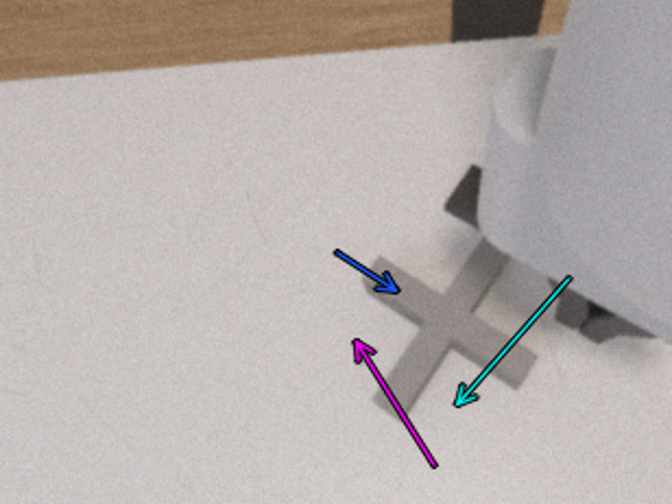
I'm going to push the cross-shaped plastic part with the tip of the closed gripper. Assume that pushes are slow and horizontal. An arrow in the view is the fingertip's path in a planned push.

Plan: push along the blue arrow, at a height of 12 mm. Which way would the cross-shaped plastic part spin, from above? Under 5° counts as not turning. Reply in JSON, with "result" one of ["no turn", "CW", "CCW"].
{"result": "no turn"}
